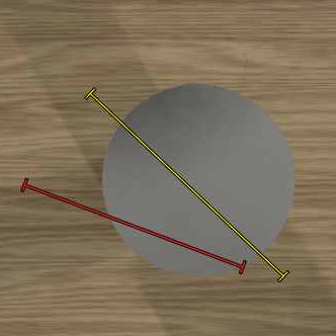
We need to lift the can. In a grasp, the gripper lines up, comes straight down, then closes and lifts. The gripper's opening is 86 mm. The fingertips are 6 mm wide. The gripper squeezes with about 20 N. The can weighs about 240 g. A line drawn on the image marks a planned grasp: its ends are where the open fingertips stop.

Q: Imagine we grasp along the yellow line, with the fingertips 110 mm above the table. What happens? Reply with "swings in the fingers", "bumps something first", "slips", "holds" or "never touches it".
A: holds
